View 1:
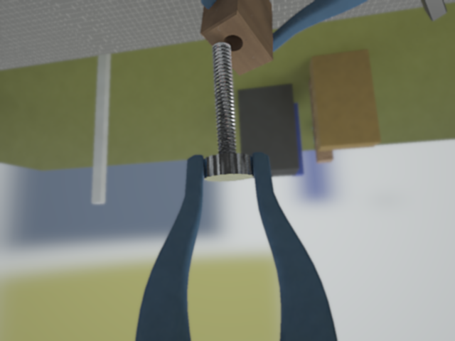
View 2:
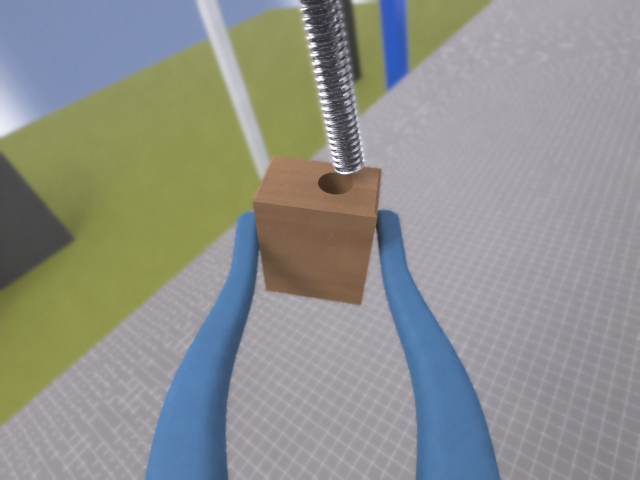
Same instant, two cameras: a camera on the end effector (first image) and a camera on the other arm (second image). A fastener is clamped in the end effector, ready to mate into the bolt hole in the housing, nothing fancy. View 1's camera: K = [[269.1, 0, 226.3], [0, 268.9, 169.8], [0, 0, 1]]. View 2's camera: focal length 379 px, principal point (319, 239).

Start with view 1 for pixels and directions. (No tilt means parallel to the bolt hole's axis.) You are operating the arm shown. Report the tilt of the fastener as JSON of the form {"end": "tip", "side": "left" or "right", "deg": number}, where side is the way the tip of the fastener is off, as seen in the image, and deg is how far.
{"end": "tip", "side": "left", "deg": 6.8}
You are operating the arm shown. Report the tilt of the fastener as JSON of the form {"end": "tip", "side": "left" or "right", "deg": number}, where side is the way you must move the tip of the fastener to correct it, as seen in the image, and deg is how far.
{"end": "tip", "side": "right", "deg": 6.8}
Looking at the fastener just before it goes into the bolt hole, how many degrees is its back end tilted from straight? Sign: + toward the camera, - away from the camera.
-11.9°
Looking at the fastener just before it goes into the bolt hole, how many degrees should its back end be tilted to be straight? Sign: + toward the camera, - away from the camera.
+11.9°
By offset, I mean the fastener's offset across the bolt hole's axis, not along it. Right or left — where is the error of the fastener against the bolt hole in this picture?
Left
